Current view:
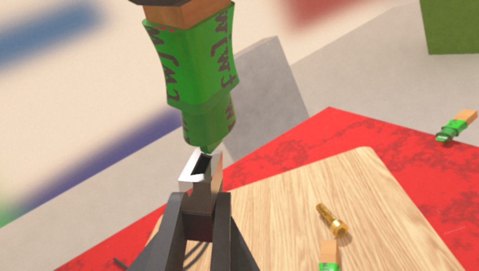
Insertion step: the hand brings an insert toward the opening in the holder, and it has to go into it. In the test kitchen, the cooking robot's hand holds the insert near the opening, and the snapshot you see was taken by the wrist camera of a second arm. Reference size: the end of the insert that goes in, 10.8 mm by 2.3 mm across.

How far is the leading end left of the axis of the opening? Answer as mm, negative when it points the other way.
-4.0
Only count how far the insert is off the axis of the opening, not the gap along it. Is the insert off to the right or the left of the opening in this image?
The right
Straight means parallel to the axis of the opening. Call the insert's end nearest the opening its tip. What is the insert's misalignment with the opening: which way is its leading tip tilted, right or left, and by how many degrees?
Right, 6.4 degrees
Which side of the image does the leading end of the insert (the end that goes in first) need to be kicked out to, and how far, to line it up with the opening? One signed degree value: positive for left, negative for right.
6.4°
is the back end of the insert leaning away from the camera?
no
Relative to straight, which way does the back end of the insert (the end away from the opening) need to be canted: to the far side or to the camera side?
Far side
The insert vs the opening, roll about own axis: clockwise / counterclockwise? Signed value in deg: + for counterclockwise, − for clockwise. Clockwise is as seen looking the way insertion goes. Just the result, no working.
-26.3
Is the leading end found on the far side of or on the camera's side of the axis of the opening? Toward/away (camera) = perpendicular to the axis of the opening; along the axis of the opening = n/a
Far side
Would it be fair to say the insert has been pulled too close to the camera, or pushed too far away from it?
pushed
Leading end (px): (214, 146)
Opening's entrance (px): (202, 163)
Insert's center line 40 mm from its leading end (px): (193, 27)
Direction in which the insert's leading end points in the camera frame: [0.05, 0.71, 0.70]
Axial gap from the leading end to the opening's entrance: 1.8 mm
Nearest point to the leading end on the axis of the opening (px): (202, 158)
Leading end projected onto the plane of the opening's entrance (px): (214, 151)
